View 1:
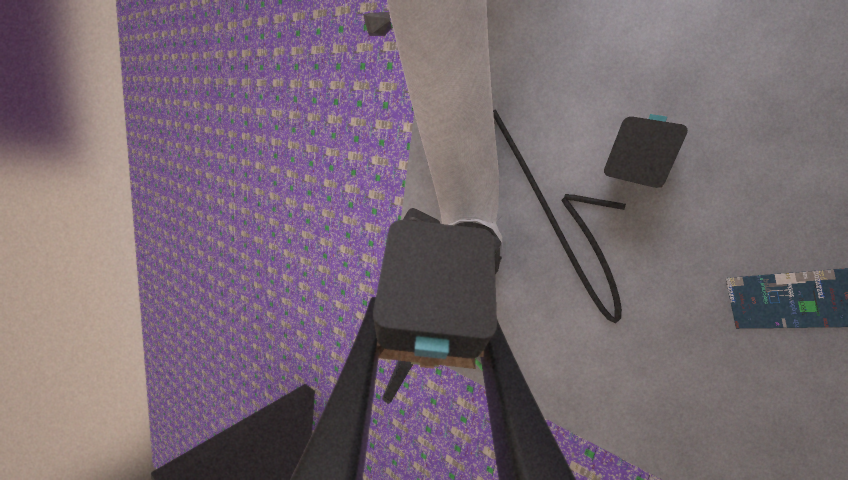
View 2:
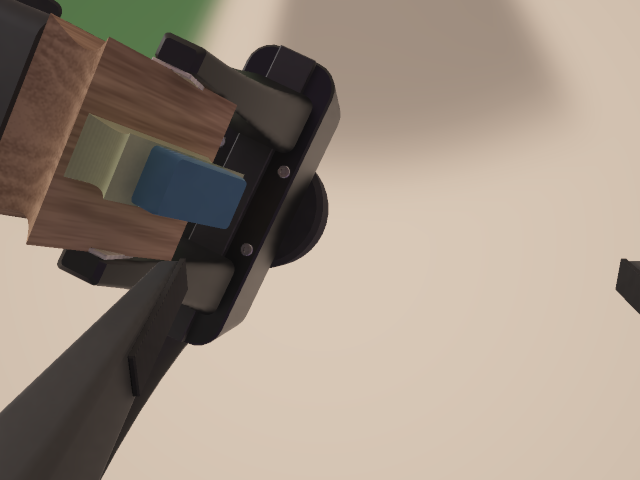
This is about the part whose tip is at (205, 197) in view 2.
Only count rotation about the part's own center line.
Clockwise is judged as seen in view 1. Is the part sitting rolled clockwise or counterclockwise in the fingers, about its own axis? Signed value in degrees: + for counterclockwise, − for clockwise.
-3.9
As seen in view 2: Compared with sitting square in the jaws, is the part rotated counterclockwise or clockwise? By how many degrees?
3.9° counterclockwise
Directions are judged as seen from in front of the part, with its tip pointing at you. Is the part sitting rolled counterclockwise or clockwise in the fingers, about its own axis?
counterclockwise
